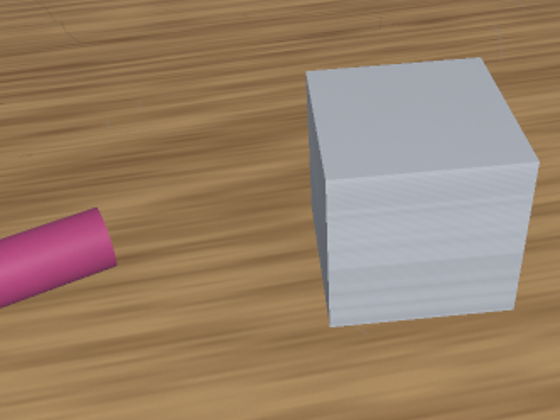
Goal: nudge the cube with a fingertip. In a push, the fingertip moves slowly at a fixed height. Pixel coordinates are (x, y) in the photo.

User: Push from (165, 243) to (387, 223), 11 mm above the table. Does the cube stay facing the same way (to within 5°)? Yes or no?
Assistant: Yes
